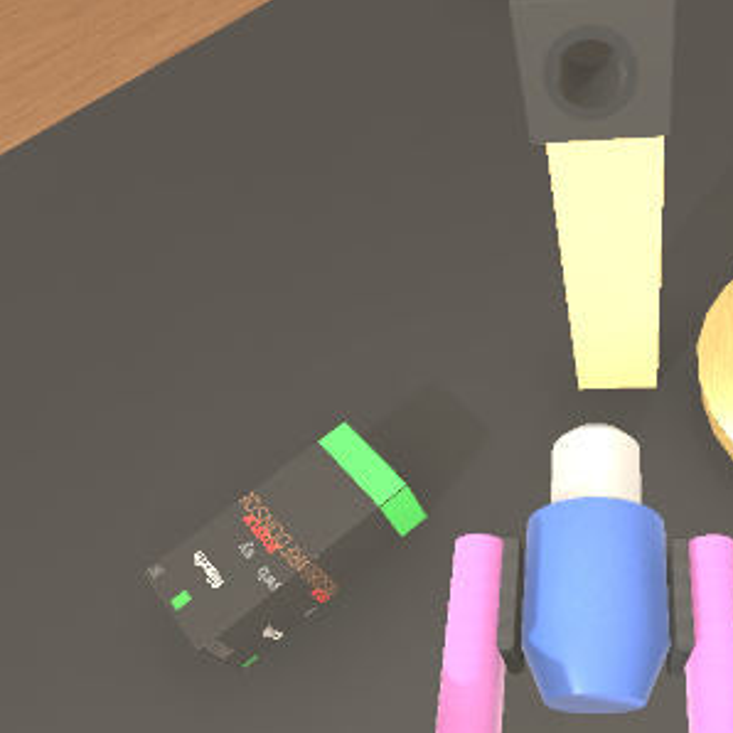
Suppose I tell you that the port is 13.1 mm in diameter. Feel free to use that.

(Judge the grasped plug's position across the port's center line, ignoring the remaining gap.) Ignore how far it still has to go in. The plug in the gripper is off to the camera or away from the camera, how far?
Away from the camera, 7 mm.
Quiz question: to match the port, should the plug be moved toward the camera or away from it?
Toward it
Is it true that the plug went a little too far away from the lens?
Yes
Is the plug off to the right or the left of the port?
It's off to the right.
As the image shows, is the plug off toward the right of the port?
Yes
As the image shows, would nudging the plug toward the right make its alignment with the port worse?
Yes
